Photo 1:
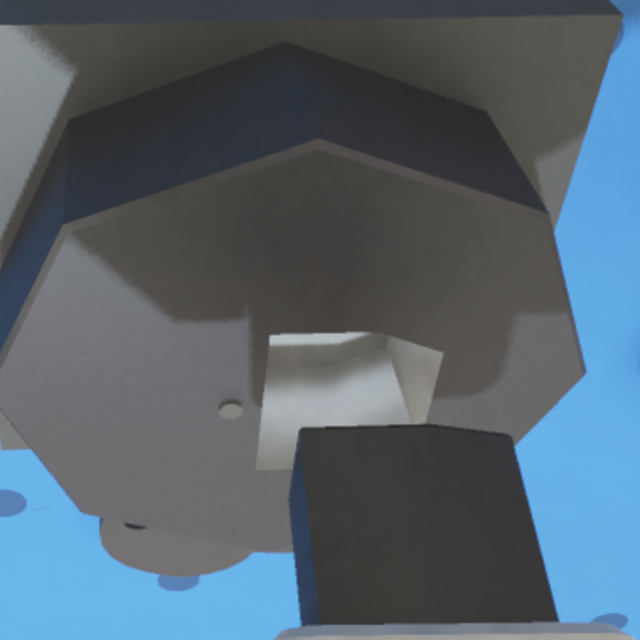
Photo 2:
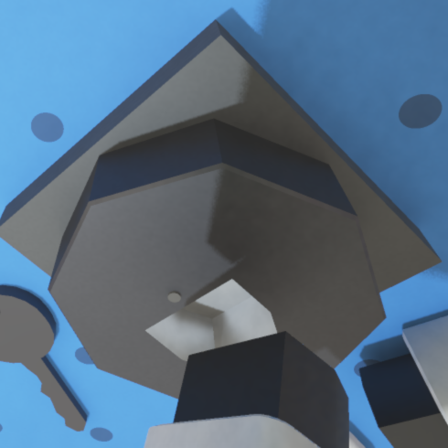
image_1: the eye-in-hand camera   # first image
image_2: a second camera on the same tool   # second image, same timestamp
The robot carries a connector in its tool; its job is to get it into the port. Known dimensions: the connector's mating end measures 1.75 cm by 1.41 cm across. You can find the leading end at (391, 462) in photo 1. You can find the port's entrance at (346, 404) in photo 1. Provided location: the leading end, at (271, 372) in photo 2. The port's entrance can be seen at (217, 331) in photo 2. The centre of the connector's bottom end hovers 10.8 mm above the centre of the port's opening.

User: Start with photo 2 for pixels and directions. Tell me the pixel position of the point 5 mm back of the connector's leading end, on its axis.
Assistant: (267, 410)

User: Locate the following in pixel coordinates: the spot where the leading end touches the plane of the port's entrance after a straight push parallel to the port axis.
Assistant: (257, 308)

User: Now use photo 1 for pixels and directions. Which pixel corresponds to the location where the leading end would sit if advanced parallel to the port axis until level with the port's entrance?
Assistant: (355, 340)

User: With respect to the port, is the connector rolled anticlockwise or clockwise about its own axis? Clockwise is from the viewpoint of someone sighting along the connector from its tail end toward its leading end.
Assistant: anticlockwise

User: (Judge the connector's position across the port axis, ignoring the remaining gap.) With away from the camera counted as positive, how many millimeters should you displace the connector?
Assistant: 8 mm

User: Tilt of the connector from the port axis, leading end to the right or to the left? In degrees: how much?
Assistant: 7° right

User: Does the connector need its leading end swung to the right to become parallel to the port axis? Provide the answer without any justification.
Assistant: no

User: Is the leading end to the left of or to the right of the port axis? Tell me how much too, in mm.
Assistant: 2 mm right

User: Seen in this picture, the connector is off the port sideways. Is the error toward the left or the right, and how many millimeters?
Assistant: Toward the right, 2 mm

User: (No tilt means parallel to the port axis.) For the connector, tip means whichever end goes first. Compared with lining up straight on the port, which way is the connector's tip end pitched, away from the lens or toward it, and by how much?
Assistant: Toward the lens, 17°

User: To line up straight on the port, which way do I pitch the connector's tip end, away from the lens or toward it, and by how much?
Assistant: Away from the lens, 17°
